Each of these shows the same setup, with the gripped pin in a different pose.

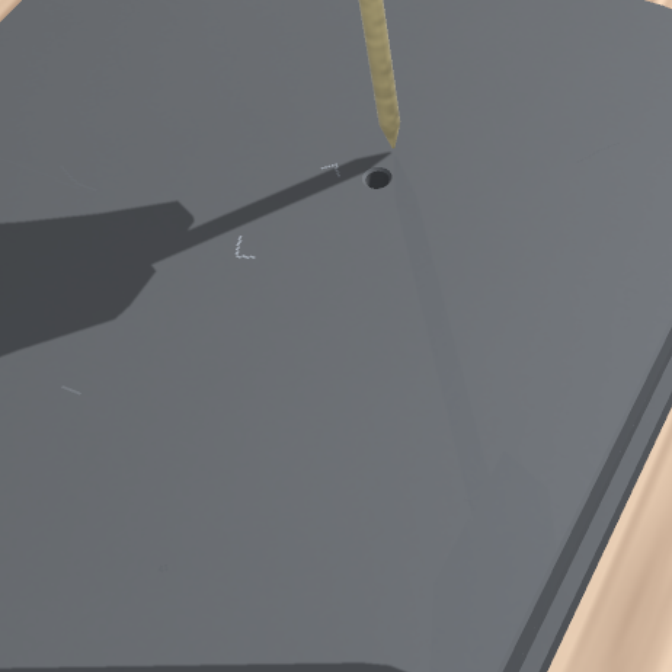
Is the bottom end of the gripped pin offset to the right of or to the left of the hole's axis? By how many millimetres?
right, 2.5 mm
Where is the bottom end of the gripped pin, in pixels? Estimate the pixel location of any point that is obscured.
(393,147)
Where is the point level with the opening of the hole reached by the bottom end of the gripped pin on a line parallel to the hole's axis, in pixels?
(393,151)

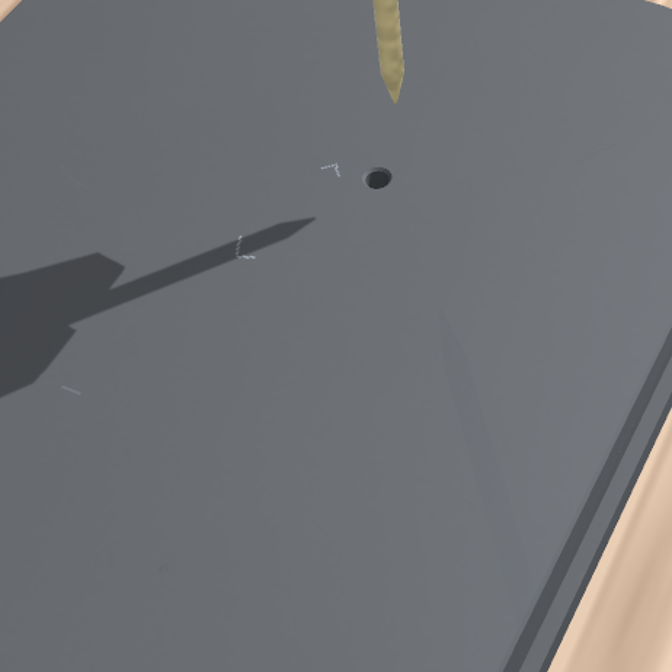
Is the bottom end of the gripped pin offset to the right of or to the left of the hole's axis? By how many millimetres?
right, 3.4 mm
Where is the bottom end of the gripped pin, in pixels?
(395,102)
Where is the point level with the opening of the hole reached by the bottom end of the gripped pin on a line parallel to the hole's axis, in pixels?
(406,177)

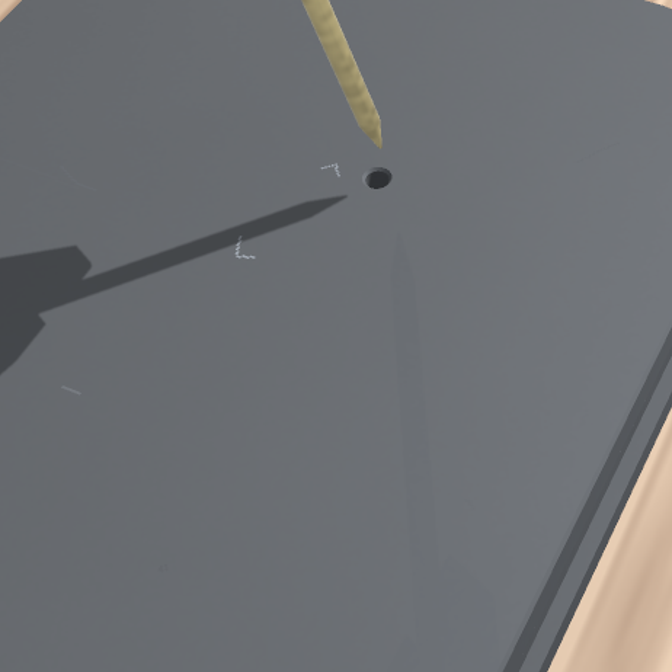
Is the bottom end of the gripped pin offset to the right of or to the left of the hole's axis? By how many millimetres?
right, 1.0 mm
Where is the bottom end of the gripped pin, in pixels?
(380,147)
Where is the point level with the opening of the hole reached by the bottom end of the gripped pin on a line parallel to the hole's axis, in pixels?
(385,178)

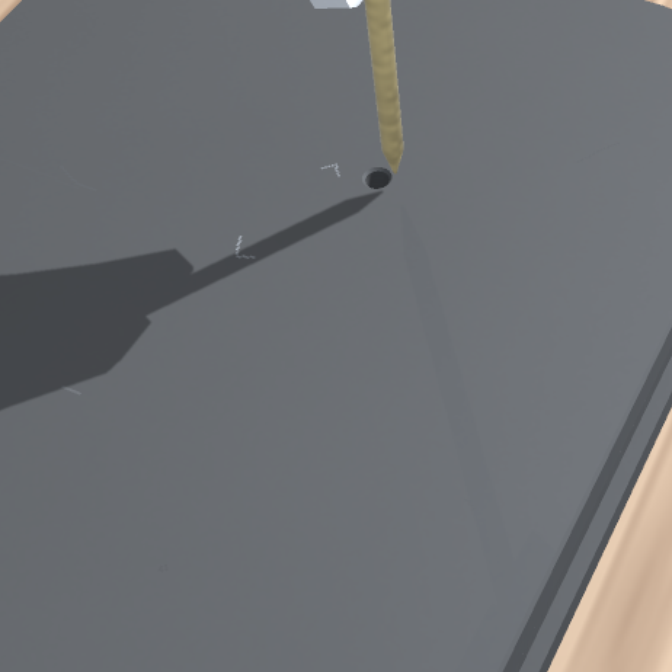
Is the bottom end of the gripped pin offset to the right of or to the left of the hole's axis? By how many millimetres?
right, 2.2 mm
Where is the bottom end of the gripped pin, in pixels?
(395,172)
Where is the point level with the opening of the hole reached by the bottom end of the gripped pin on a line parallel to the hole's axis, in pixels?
(397,185)

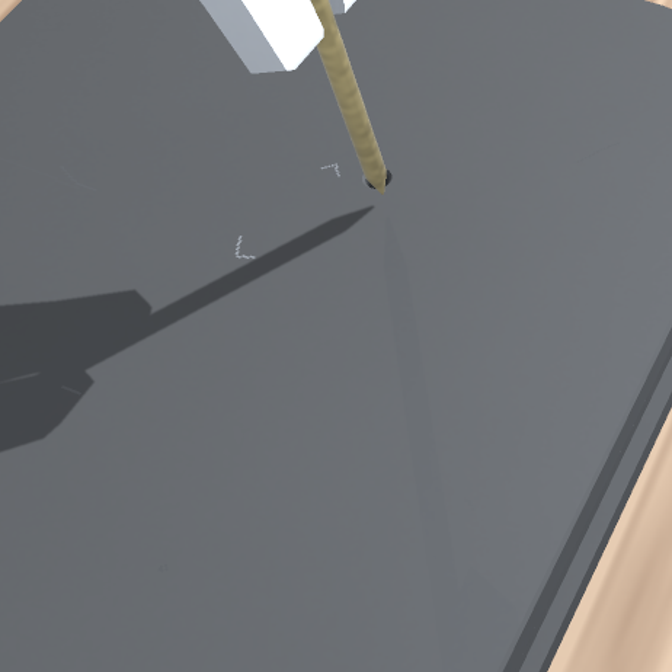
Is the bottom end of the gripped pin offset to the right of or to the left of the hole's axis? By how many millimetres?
right, 0.3 mm
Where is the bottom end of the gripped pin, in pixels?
(382,193)
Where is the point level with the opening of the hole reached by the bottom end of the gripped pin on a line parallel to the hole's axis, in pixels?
(384,201)

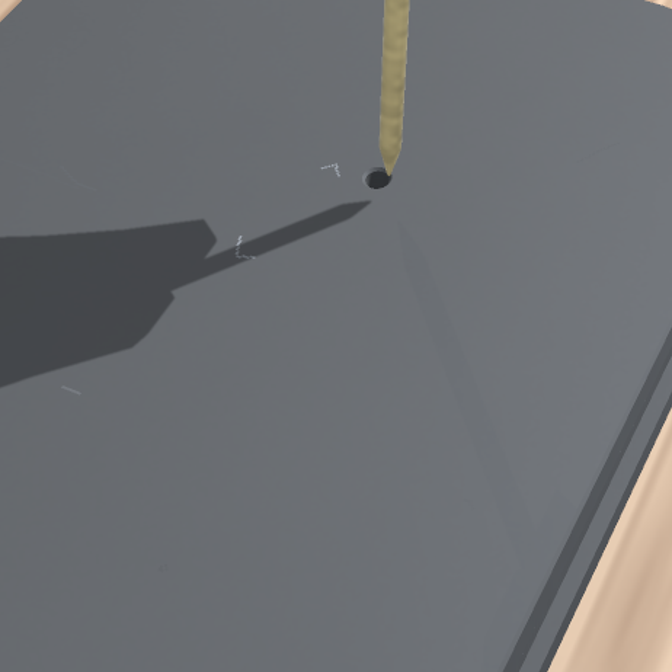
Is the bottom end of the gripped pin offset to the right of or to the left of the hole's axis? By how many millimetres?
right, 1.4 mm
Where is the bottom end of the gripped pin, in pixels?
(388,174)
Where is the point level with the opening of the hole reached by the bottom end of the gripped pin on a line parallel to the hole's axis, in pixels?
(391,191)

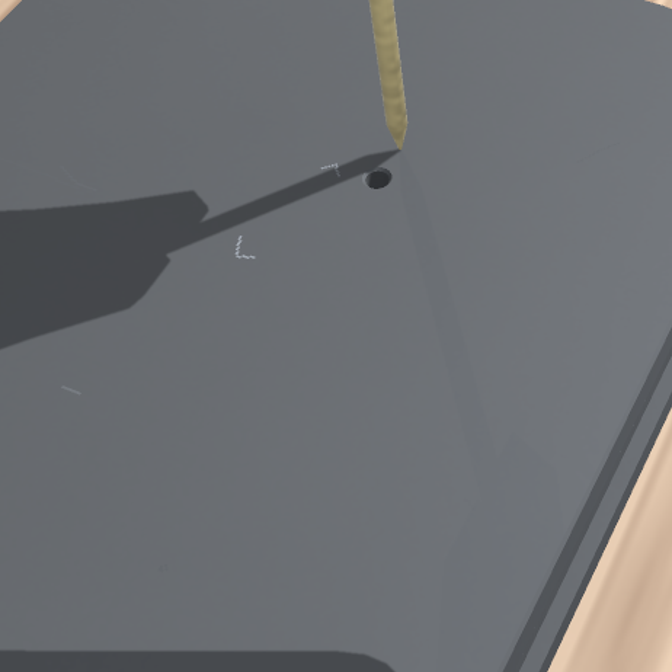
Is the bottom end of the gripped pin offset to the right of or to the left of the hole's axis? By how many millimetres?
right, 3.3 mm
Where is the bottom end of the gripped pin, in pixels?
(400,148)
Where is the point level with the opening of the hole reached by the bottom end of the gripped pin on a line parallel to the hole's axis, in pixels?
(400,149)

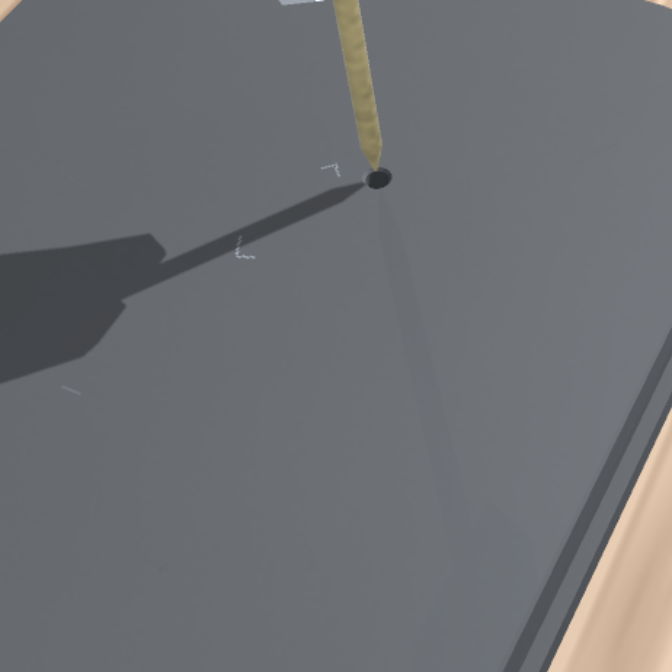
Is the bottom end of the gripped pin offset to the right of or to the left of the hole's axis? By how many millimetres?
0.0 mm
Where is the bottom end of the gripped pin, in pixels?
(375,170)
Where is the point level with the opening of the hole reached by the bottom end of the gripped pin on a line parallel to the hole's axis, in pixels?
(377,177)
